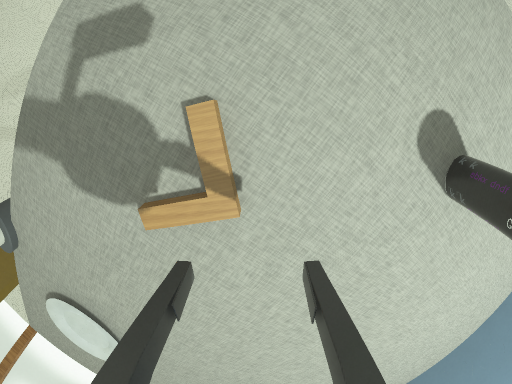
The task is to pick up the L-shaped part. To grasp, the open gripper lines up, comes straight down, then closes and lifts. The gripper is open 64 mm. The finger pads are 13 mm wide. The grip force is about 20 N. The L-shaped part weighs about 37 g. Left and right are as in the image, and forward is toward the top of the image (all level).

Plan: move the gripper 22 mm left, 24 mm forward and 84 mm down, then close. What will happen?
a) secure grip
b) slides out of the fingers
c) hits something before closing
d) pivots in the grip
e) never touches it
a

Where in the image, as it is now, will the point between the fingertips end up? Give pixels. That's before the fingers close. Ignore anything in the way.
[227, 183]

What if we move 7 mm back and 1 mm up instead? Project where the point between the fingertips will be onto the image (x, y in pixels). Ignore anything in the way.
[247, 281]

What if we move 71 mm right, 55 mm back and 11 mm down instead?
[340, 312]
